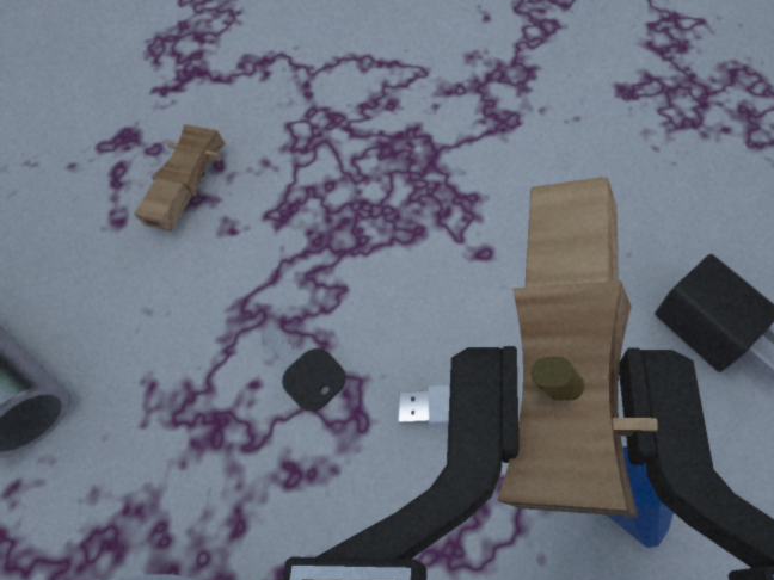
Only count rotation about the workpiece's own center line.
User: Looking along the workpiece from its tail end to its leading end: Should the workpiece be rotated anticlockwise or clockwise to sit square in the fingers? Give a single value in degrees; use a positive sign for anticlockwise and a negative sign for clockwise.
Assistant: -21.0
